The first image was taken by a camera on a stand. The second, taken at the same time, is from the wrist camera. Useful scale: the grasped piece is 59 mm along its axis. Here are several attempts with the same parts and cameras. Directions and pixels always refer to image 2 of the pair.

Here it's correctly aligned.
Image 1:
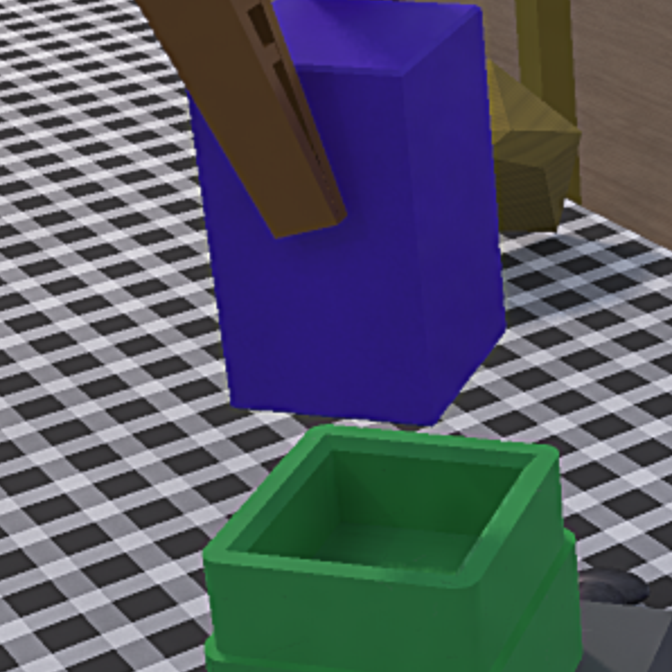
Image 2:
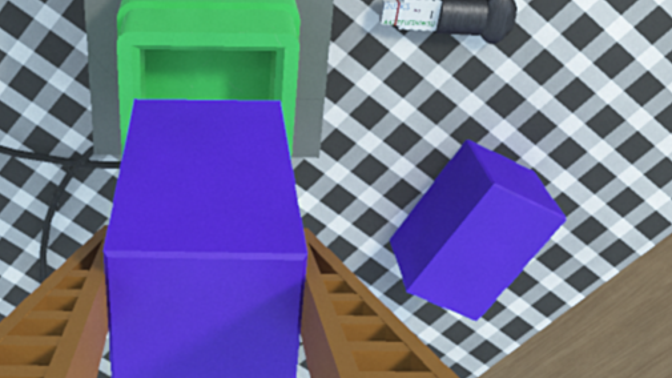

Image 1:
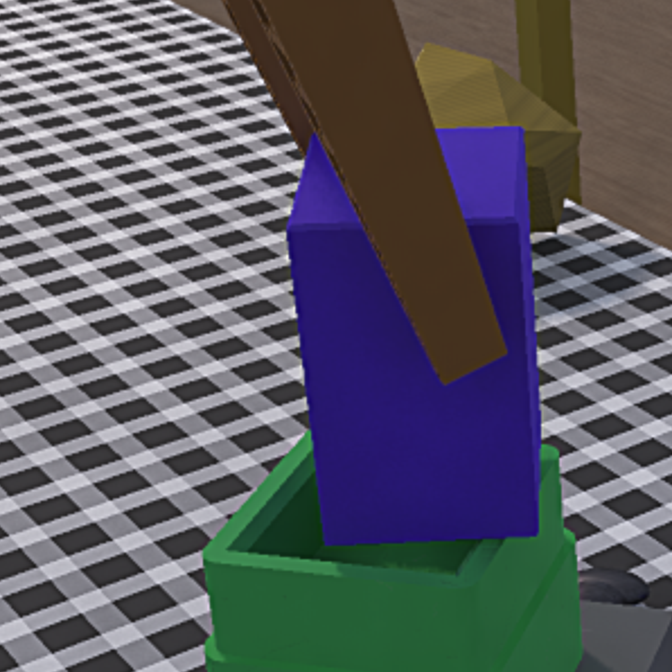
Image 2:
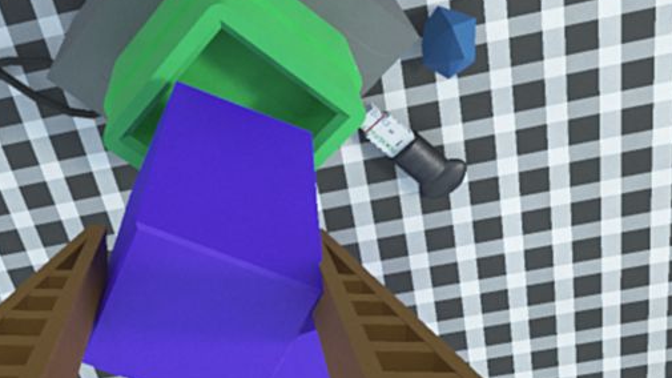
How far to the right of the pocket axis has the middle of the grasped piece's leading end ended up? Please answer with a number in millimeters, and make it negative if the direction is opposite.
-4.0
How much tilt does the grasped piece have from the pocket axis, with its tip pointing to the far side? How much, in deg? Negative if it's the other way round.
1

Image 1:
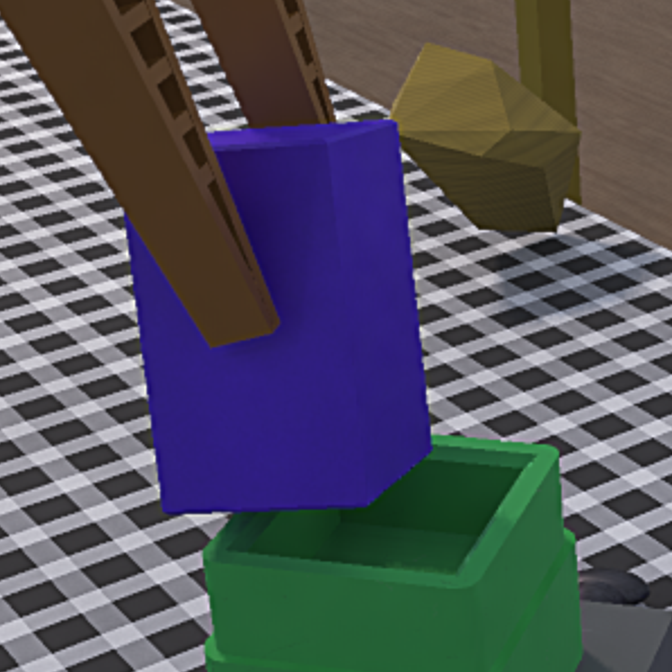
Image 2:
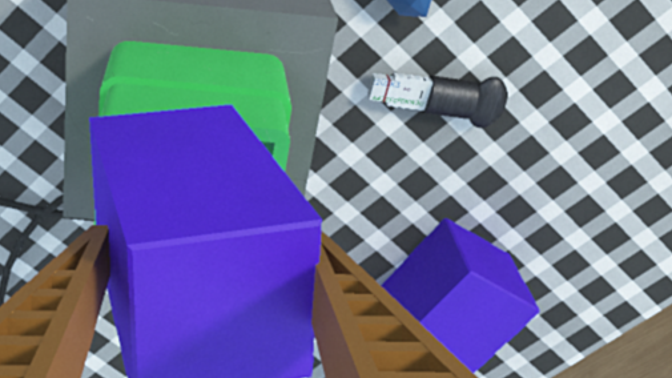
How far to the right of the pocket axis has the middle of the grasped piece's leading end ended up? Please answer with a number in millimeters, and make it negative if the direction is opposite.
-6.8
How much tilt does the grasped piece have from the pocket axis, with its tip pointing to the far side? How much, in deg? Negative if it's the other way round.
7
